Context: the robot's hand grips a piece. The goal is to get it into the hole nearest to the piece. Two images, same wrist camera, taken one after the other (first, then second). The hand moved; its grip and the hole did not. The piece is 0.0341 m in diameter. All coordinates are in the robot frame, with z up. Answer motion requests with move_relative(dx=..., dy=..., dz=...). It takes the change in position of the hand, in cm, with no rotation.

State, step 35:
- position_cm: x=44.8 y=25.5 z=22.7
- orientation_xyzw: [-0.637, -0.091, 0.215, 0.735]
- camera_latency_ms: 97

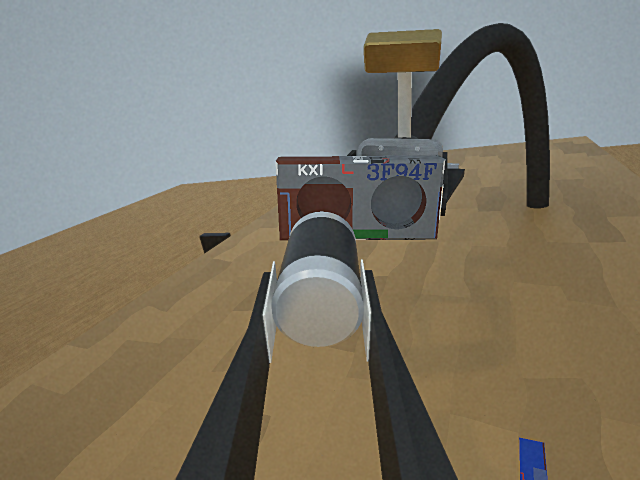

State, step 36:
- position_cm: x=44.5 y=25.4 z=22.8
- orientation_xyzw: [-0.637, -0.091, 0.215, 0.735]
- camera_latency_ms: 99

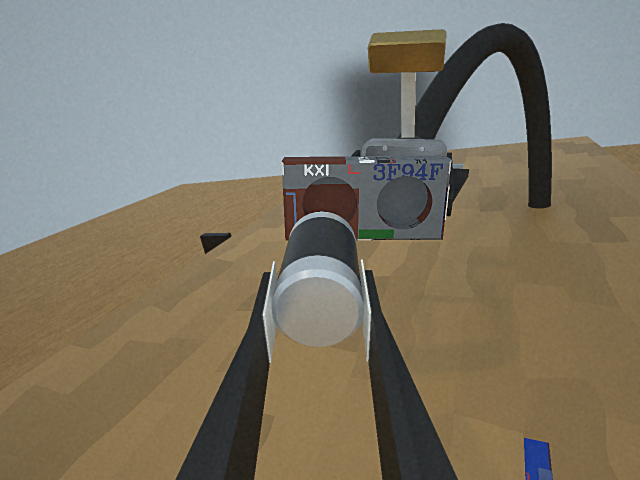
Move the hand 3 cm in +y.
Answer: move_relative(dx=0.0, dy=3.0, dz=0.0)

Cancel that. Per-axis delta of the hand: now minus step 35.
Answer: x=-0.3 y=-0.1 z=0.1
